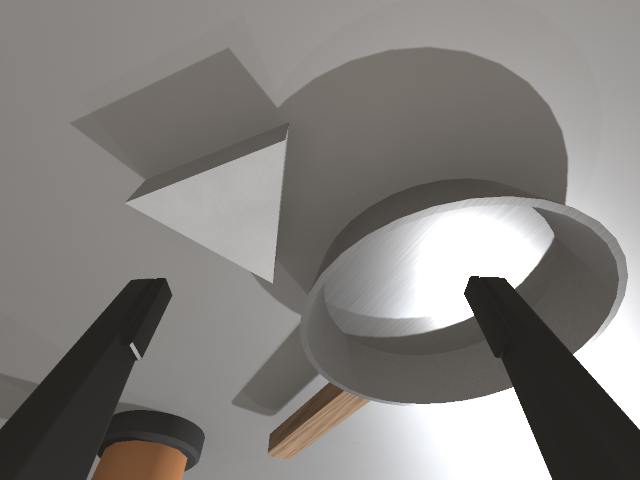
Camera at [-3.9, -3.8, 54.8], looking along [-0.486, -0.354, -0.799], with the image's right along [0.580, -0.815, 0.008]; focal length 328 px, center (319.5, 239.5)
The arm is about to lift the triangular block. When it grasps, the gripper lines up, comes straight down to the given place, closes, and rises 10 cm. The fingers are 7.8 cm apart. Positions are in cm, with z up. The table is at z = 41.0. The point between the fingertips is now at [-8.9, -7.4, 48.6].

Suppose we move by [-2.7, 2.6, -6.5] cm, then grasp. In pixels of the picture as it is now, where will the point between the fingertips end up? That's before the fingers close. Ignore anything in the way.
[233, 191]

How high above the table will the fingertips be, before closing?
1.1 cm

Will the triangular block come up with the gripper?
No
